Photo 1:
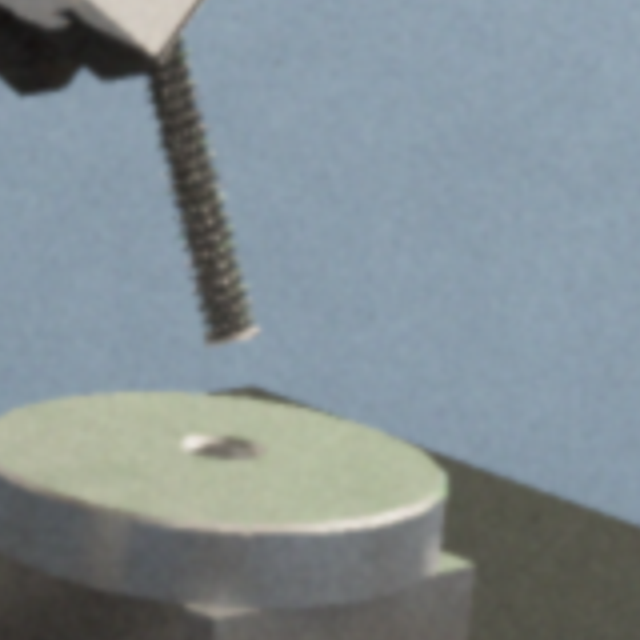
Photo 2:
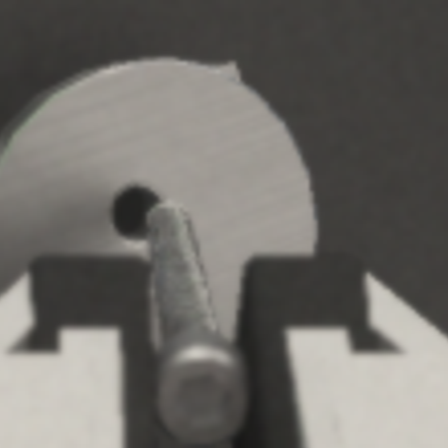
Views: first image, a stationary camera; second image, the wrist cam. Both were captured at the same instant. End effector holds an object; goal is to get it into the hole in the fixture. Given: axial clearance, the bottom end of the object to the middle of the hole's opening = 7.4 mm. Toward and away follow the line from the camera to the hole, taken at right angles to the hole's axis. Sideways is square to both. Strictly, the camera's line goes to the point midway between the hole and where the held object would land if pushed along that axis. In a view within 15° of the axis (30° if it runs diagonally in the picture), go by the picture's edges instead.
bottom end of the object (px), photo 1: (232, 339)
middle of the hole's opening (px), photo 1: (223, 447)
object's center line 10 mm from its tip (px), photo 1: (196, 191)
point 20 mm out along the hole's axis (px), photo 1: (246, 151)
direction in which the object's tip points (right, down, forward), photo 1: [0.23, 0.95, 0.19]
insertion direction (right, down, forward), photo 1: [-0.08, 0.94, 0.34]
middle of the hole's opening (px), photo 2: (139, 214)
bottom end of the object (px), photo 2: (168, 223)
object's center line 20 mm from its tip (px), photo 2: (186, 317)
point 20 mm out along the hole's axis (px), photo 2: (222, 240)
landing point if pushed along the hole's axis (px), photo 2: (140, 214)
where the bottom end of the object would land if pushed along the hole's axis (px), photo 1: (224, 448)
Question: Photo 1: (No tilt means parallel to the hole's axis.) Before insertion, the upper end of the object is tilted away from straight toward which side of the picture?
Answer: Left
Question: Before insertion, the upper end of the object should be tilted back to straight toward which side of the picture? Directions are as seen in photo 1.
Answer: Right
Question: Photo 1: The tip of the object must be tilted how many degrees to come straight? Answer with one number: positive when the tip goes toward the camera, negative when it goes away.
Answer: -9°
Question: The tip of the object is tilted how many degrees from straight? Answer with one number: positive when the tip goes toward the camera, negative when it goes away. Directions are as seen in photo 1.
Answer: +9°
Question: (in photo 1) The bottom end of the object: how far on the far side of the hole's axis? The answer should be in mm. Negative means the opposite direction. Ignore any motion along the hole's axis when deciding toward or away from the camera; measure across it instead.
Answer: -0.1
